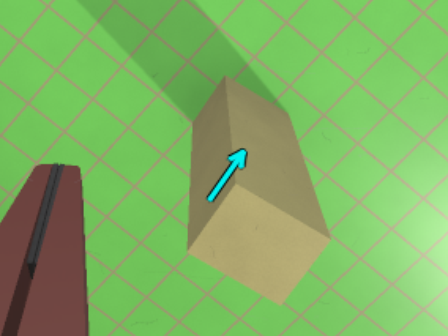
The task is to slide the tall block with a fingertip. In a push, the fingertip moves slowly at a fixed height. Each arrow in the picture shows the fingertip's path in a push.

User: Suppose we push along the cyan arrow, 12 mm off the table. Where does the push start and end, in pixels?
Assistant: From [210, 198] to [243, 152]

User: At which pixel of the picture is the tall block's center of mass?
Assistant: [247, 169]

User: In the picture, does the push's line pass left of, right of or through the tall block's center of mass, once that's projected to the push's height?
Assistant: Right of it

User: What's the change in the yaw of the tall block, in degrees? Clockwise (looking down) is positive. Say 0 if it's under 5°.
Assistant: -14
